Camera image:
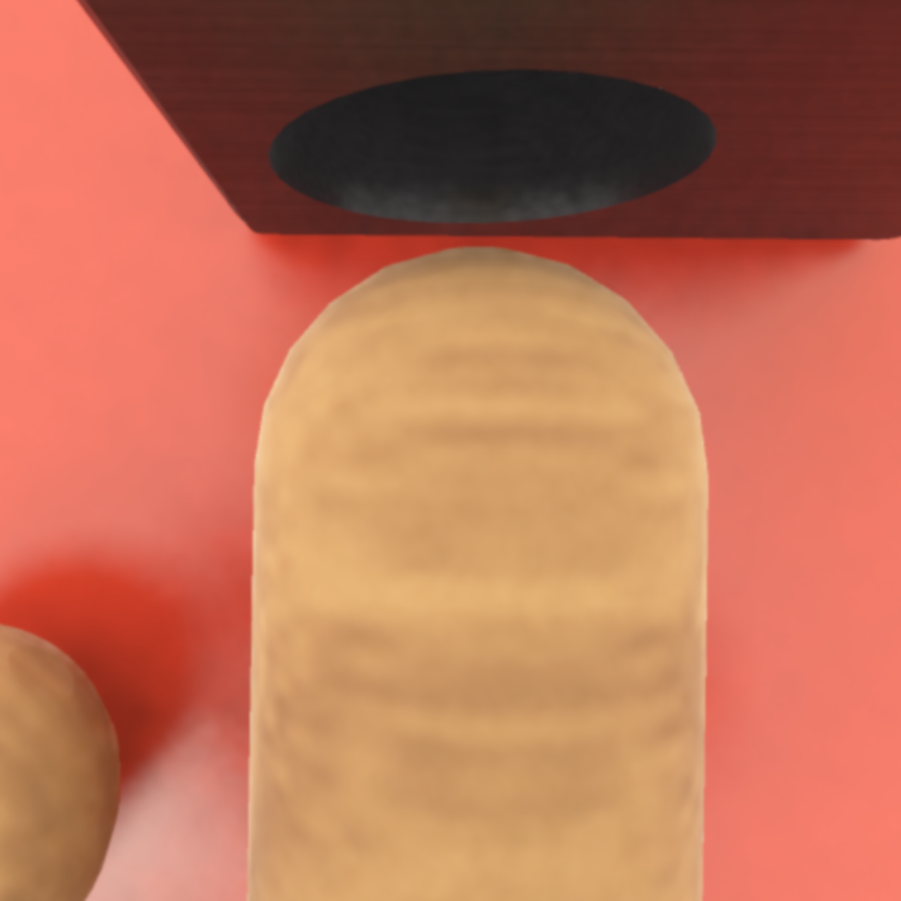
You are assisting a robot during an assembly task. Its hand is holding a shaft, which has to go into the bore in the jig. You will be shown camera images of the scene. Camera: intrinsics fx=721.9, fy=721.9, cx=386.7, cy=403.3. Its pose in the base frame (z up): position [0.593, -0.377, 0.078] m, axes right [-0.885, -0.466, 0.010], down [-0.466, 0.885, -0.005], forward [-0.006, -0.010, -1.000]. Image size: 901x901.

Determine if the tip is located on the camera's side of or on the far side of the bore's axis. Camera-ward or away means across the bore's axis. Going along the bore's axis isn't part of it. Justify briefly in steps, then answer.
Tip at (476, 256), bore at (483, 168)
Gap along the axis ≈ 6.8 mm
Pushed straight in, it lands at (477, 164)
Its miss has a component of 4.4 px towards the camera
Scale that way ≈ 4.48 px/mm
Offset = 4.4 / 4.48 = 1.0 mm
So: camera's side
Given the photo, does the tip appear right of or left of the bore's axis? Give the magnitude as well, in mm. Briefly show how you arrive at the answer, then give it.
Tip at (476, 256), bore at (483, 168)
Gap along the axis ≈ 6.8 mm
Pushed straight in, it lands at (477, 164)
Its miss has a component of 6.6 px left
Scale that way ≈ 13.6 px/mm
Offset = 6.6 / 13.6 = 0.5 mm
So: left, 0.5 mm
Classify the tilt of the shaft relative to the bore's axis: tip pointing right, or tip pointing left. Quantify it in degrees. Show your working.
Tip at (476, 256)
30 mm back along its center line: (470, 665)
If it were straight, that would be at (474, 665)
The difference has a component of 3.8 px left
At about 13.75 px/mm, that's 3.8 / 13.75 = 0.3 mm
Its rear end leans asin(0.3 / 30) = 1° that way, so its tip points right
So: right, 1°
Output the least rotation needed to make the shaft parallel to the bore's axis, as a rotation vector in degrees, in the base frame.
[0, 0, 1]
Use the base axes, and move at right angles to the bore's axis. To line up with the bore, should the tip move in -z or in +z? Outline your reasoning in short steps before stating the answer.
Move right ≈ 0.5 mm, along [-0.88, -0.46, 0.14]
Move away from the camera ≈ 1.0 mm, along [-0.12, -0.06, -0.99]
z: 0.5 × 0.14 + 1.0 × -0.99 = -0.9 mm
So: -z
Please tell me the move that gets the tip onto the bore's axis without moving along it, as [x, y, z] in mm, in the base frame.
[-0.5, -0.3, -0.9]
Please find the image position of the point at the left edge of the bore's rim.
(277, 176)
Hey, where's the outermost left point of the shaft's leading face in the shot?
(433, 256)
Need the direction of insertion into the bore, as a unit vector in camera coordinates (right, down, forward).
[0.01, -1.00, 0.01]
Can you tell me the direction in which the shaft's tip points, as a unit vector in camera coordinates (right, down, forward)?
[0.02, -1.00, 0.00]
